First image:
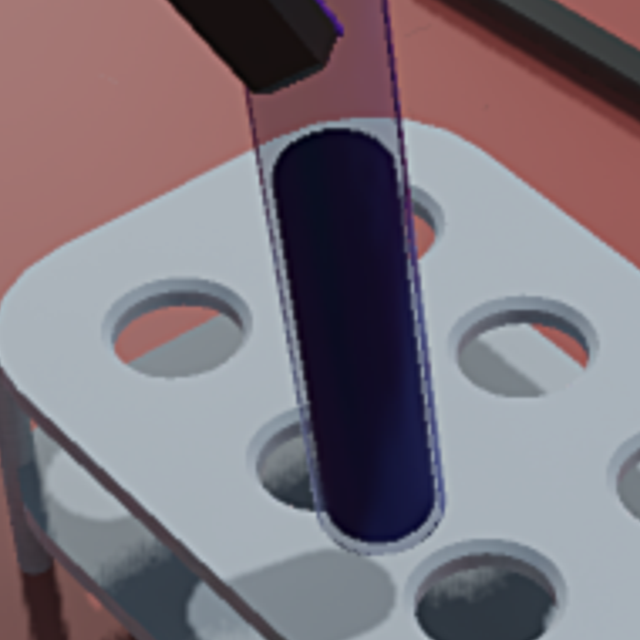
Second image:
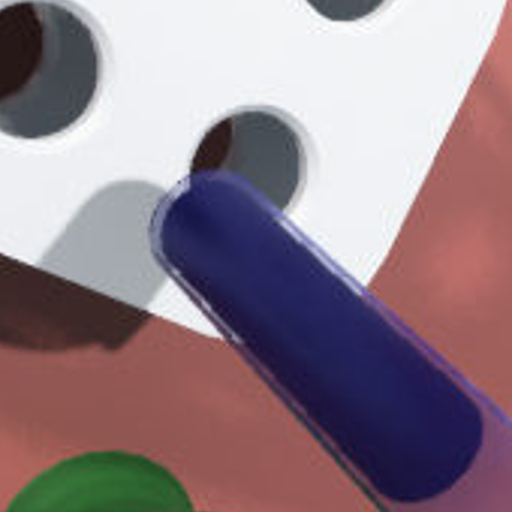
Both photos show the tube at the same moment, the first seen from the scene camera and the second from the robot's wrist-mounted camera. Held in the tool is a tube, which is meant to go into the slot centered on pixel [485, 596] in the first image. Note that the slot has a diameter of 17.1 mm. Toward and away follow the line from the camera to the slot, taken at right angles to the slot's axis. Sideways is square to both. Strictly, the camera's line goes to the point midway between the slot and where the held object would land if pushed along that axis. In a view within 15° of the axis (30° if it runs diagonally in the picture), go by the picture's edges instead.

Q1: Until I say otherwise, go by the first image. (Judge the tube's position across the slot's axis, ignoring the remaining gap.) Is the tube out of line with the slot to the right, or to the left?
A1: left
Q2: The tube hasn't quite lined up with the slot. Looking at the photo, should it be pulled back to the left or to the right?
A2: It should be pulled back to the right.
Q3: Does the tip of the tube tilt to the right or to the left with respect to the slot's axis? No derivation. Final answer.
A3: Right
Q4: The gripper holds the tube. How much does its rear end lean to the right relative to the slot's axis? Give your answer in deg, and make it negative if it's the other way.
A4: -3
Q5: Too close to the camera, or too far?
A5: Too far.
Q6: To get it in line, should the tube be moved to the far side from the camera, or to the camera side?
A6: To the camera side, 3.1 mm.
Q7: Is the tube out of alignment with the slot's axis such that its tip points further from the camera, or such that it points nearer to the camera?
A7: Further
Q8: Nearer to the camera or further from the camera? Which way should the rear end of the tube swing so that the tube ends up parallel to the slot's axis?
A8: Further
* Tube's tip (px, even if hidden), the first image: (381, 508)
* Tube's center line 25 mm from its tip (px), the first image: (361, 370)
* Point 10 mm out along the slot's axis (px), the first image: (482, 537)
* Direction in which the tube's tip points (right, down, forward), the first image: [0.05, 0.58, 0.81]
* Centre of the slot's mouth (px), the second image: (253, 177)
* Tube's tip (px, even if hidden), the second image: (204, 224)
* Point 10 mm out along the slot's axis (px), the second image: (283, 194)
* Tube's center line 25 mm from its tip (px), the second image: (289, 309)
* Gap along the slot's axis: 12.5 mm
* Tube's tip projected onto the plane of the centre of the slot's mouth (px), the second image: (169, 201)
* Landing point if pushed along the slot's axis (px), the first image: (386, 583)
